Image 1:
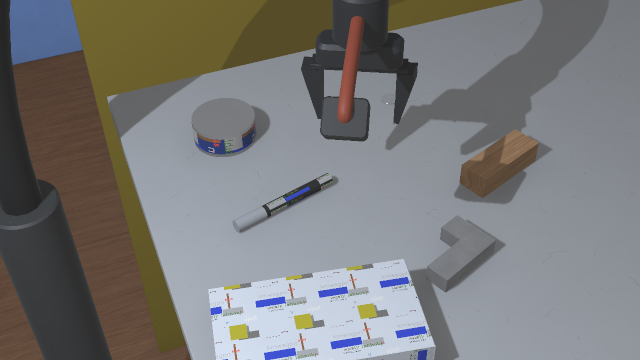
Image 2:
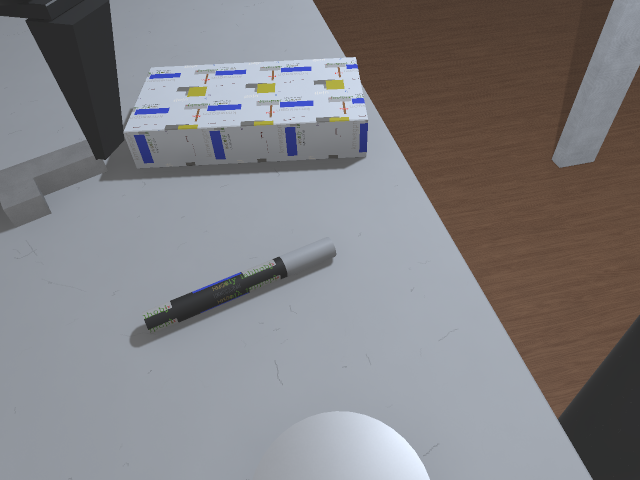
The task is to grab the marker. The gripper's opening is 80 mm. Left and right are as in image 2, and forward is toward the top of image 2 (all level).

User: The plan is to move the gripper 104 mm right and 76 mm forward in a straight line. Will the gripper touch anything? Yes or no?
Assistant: No
